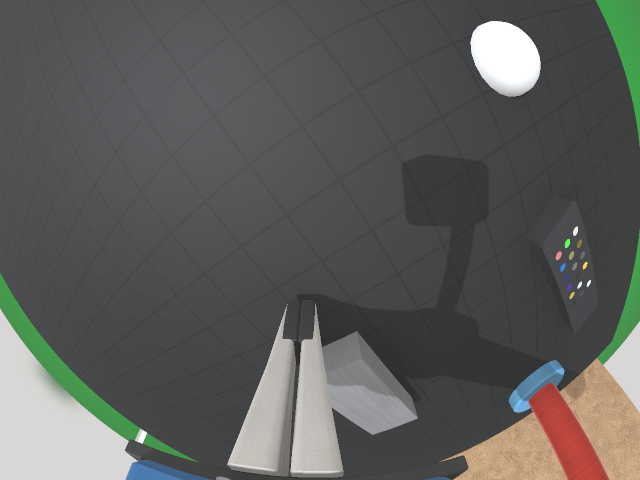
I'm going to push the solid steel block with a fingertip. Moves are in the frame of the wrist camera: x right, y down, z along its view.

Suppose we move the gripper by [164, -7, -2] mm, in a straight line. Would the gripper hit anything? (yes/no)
no
